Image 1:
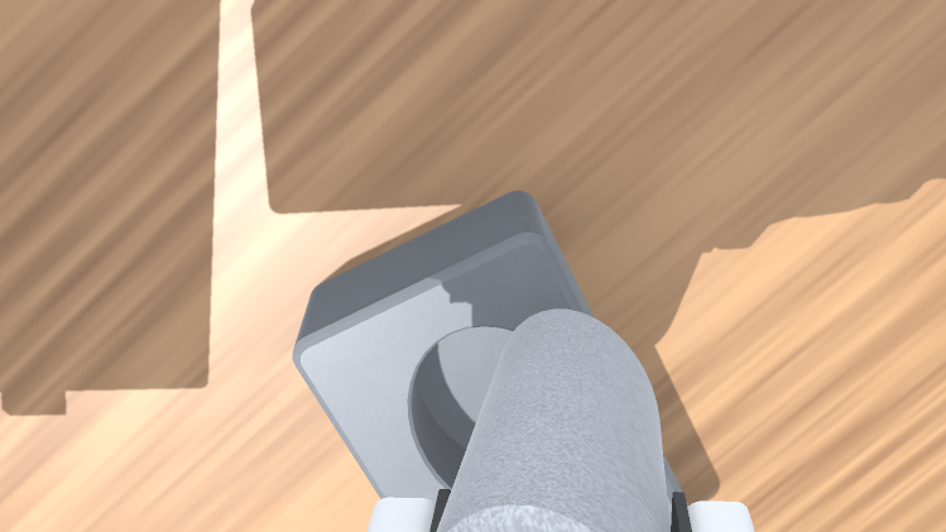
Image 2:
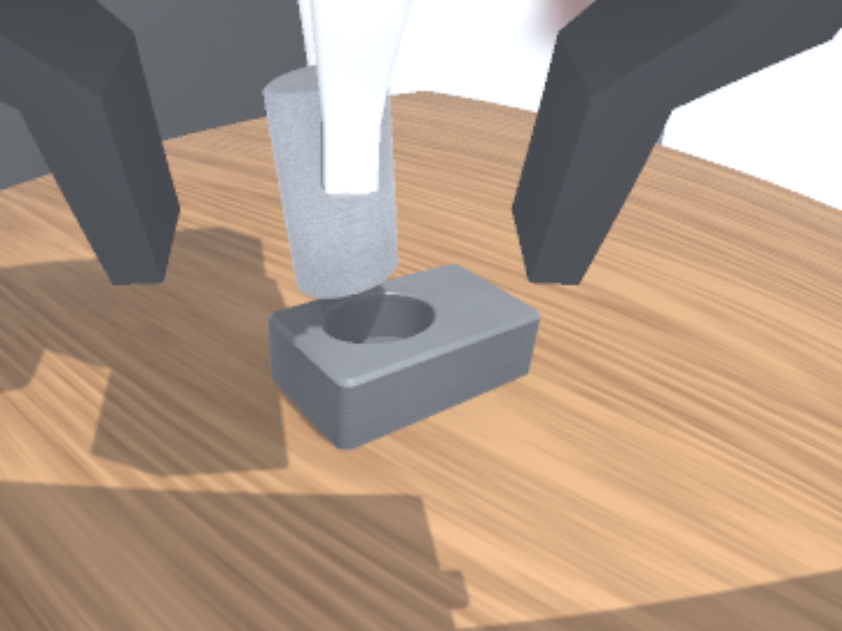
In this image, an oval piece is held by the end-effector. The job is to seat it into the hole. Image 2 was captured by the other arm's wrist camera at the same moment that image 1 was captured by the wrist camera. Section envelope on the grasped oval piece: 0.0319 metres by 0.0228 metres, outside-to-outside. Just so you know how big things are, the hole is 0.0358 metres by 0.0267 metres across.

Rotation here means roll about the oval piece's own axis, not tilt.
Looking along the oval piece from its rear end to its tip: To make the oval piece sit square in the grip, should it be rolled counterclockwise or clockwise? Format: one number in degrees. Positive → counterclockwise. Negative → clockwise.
-21
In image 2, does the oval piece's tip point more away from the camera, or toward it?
away
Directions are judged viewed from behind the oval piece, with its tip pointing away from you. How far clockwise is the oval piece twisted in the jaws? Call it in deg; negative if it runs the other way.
-21
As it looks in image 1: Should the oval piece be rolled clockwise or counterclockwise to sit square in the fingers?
clockwise
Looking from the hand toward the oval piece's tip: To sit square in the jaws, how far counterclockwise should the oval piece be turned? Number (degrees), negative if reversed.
-21
